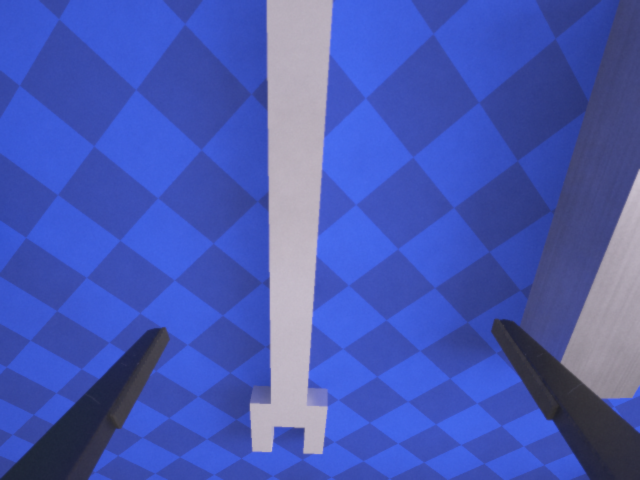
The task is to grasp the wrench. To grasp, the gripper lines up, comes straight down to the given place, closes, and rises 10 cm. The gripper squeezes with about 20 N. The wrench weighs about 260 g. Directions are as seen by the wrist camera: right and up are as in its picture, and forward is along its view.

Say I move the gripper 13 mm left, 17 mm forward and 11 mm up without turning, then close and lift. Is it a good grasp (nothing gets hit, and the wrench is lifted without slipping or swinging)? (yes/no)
yes

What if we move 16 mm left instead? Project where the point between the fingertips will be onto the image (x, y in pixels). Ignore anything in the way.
(280, 328)

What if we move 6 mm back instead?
(329, 333)

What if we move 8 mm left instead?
(303, 328)

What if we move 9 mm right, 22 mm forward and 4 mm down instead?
(349, 322)

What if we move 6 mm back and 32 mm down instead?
(329, 438)

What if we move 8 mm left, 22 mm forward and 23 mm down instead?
(308, 371)
